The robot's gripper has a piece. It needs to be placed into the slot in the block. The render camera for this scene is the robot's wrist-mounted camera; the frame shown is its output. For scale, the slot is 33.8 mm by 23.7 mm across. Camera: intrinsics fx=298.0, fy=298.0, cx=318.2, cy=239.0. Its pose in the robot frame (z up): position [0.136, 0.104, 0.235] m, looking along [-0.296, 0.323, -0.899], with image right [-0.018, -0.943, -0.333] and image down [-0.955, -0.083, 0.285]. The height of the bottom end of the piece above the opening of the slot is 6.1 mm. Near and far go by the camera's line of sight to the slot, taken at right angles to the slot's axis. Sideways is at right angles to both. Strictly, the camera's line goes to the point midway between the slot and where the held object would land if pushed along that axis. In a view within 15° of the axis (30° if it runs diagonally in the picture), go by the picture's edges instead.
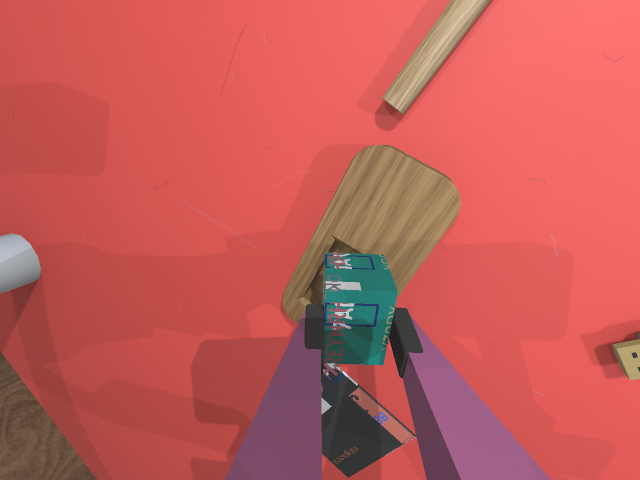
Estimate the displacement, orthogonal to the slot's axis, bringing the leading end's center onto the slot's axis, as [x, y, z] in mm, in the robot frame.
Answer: [-2.8, 6.6, 0.0]
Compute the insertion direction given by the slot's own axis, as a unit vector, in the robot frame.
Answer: [0.00, 0.00, -1.00]
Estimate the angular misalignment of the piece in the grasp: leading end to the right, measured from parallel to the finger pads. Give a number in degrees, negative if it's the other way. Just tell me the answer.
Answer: 0
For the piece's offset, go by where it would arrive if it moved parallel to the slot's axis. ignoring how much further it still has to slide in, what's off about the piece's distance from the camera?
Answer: it's too close
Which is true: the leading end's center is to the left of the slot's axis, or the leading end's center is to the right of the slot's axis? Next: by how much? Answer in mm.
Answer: right, 4.6 mm
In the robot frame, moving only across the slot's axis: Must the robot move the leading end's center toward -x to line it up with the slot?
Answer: yes
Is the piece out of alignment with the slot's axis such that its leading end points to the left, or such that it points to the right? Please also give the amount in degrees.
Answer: left, 21°
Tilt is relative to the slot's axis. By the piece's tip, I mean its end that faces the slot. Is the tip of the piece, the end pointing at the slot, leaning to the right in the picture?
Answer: No
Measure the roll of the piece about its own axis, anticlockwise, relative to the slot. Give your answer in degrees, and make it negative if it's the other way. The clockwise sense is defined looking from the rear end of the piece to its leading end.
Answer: 23
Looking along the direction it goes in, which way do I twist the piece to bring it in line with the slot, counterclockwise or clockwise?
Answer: Twist it 23° clockwise.
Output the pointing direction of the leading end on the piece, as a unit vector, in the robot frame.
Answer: [0.16, 0.32, -0.93]
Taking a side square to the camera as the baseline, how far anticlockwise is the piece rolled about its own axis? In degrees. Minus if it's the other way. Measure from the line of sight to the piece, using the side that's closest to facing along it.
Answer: -12
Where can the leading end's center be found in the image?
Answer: (350, 288)
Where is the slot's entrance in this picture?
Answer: (339, 286)
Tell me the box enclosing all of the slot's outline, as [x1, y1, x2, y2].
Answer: [301, 241, 382, 327]
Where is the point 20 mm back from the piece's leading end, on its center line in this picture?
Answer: (355, 322)
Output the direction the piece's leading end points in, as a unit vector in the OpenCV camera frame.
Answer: [0.01, -0.45, 0.89]
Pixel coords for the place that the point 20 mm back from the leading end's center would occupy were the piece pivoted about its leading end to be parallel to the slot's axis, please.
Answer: (336, 313)
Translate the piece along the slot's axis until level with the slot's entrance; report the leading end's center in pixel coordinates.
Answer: (353, 282)
